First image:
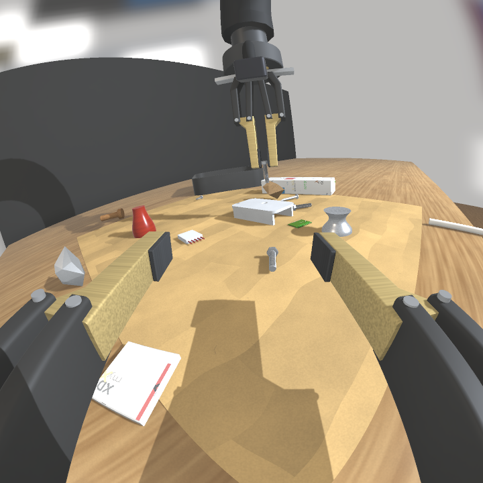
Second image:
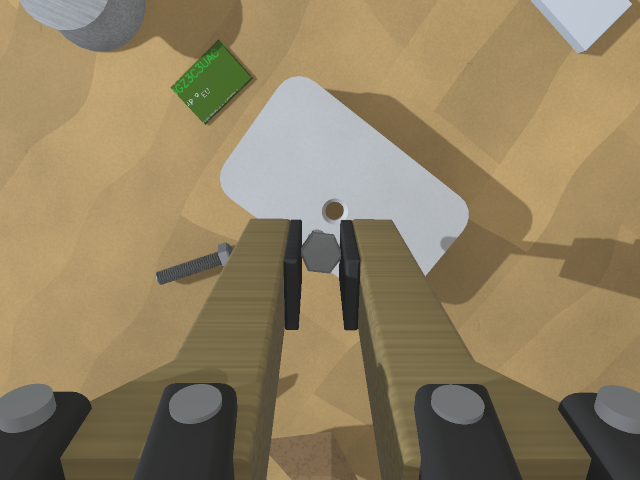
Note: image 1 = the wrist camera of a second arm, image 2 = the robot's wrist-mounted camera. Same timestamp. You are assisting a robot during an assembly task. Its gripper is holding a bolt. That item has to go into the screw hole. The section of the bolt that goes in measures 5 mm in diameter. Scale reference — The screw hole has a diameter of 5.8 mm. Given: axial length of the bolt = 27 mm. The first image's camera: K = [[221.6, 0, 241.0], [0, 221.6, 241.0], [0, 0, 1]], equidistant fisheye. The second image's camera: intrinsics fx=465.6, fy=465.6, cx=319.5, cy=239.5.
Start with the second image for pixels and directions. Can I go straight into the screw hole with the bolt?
Not yet. Swing the bolt's back end 5° toward the bottom of the picture, pivoting on its tip. Shift the bolt 6 mm to the right and 3 mm toward the top of the picture. Then push it straight in.
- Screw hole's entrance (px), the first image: (264, 202)
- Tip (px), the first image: (267, 182)
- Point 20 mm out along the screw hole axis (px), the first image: (262, 186)
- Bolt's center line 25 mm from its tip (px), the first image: (264, 162)
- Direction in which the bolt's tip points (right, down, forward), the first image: [0.17, 0.87, 0.46]
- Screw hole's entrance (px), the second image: (334, 211)
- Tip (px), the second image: (316, 238)
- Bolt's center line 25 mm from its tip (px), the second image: (321, 252)
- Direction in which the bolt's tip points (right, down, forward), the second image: [-0.04, -0.12, 0.99]
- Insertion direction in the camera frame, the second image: [-0.01, -0.21, 0.98]
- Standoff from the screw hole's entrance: 24 mm
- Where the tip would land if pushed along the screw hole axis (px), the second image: (316, 222)
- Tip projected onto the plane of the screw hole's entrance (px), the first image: (269, 201)
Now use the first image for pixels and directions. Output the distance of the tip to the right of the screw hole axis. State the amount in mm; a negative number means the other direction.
6
